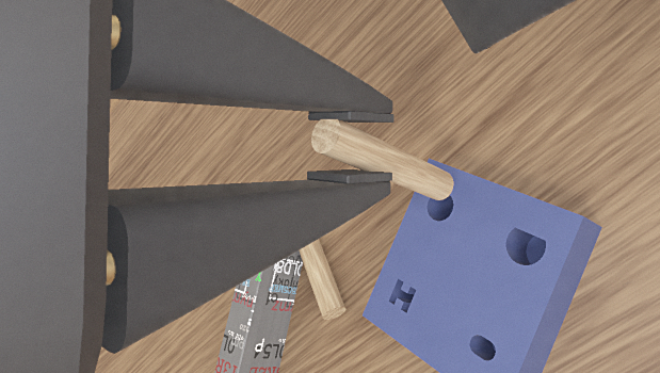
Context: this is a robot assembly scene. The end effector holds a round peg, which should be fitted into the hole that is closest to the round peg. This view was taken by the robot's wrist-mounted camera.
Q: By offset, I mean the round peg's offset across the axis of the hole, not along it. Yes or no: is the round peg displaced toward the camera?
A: Yes

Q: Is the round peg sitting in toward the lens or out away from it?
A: in

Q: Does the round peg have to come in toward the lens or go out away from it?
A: out

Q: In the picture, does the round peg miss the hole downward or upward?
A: It misses upward in the picture.
